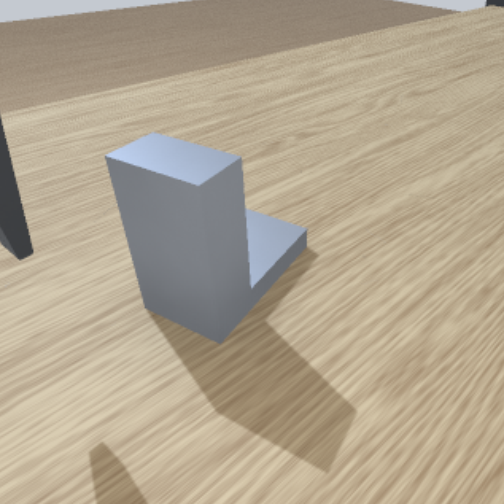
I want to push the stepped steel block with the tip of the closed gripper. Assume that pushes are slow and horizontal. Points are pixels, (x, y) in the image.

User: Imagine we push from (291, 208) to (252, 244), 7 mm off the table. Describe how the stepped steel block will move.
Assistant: It slides along with almost no turn.
